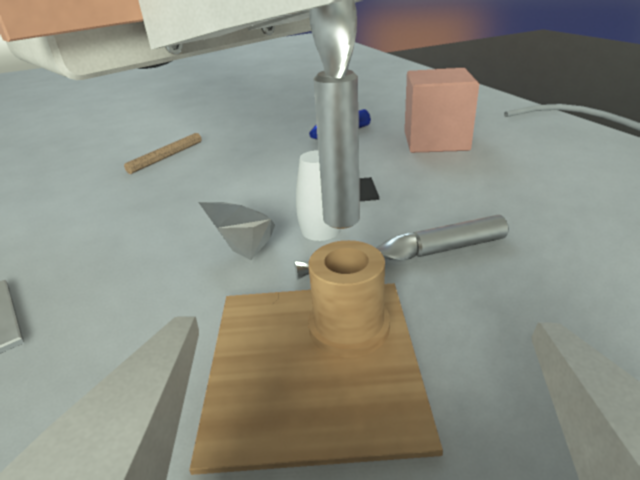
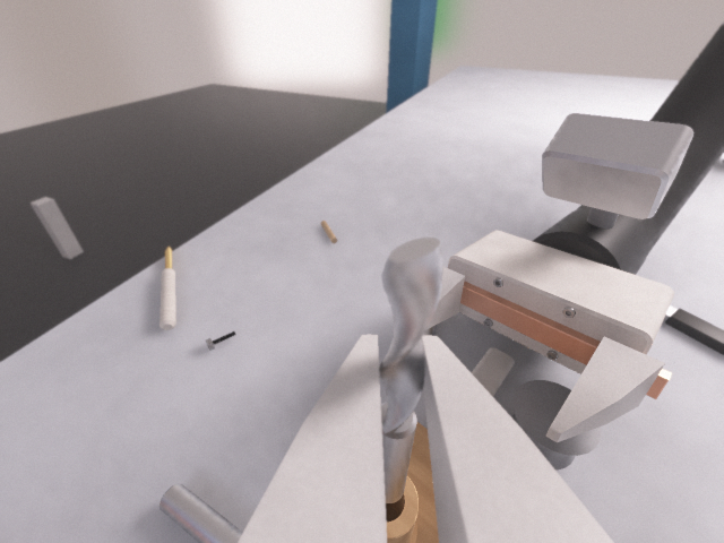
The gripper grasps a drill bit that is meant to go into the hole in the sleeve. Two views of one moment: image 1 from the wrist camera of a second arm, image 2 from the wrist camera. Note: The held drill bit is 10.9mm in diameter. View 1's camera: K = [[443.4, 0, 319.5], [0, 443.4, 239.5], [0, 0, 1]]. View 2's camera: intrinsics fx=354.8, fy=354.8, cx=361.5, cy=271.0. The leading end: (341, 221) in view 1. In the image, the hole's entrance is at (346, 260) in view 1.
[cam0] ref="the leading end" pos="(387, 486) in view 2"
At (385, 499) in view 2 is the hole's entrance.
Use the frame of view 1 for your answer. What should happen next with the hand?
It's lined up and straight, so slide it straight in.
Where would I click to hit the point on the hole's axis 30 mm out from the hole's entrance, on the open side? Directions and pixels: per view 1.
(342, 171)
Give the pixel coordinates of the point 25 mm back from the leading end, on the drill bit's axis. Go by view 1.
(338, 139)
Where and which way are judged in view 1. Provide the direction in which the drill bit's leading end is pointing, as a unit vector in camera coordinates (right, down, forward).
[0.06, 0.84, 0.54]
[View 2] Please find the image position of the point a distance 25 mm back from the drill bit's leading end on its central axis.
(392, 448)
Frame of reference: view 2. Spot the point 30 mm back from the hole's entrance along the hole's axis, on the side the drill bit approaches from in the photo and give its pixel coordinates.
(390, 459)
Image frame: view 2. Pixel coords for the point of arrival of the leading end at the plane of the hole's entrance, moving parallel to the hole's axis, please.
(385, 502)
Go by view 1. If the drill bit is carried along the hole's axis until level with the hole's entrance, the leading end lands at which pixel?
(343, 259)
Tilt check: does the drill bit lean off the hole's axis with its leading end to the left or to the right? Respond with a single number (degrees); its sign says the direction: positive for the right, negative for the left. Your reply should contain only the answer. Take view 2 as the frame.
0
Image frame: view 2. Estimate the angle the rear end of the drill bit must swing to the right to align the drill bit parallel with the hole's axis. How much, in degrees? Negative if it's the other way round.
0
